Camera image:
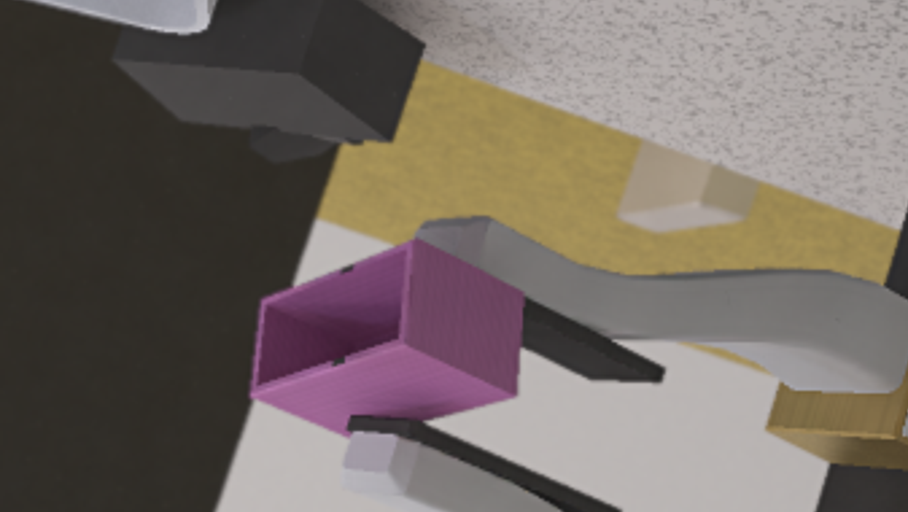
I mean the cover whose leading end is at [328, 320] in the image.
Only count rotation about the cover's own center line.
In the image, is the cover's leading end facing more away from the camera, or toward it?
Toward
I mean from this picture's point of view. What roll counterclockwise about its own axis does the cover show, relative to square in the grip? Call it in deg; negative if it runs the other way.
17
